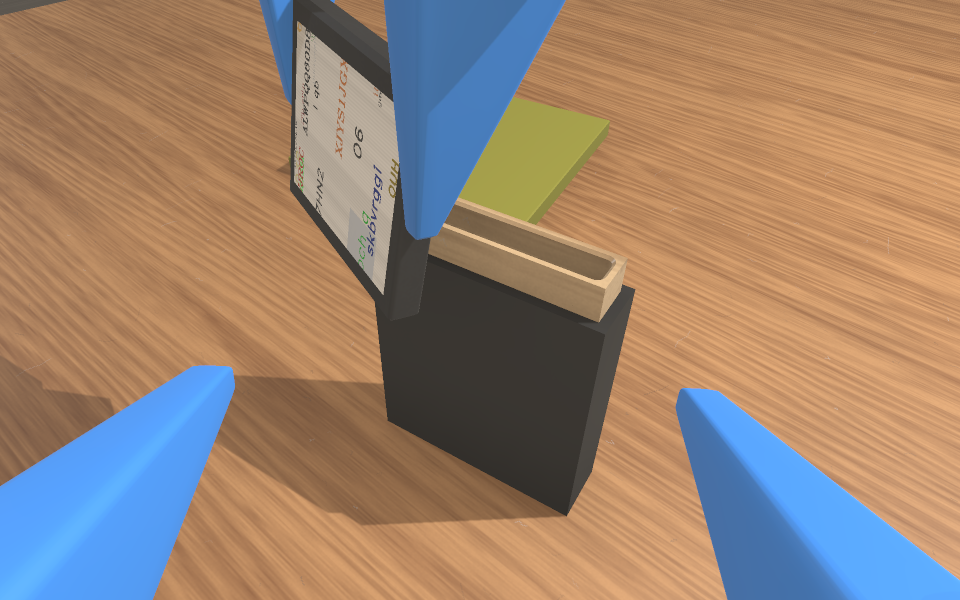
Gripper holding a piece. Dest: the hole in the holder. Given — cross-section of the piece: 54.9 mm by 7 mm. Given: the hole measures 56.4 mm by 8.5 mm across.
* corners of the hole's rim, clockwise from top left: (391, 201), (411, 186), (615, 259), (600, 279)
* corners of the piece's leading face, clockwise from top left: (294, 194), (313, 192), (412, 316), (391, 321)
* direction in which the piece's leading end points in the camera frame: [-0.18, 0.79, 0.58]
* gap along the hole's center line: 0.7 mm
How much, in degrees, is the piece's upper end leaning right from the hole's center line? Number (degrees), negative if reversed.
+9
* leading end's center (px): (347, 249)
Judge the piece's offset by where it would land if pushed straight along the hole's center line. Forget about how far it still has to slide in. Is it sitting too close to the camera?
Yes
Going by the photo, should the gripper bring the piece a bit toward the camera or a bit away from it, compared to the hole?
A bit away from the camera, 7.1 mm.
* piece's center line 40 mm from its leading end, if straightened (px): (323, 75)
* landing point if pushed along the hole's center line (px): (347, 251)
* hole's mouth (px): (497, 229)
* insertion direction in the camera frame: [-0.02, 0.75, 0.66]
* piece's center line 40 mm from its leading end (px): (361, 71)
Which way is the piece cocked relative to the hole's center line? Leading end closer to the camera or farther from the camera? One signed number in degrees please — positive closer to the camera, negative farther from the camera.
+5
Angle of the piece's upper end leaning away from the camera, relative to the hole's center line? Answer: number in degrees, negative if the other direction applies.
+5
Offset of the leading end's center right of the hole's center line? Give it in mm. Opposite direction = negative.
-34.8
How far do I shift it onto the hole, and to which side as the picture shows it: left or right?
34.8 mm to the right
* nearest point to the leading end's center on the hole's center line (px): (498, 226)
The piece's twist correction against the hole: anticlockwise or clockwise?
The twist correction is anticlockwise.
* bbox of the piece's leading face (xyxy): [294, 192, 412, 321]
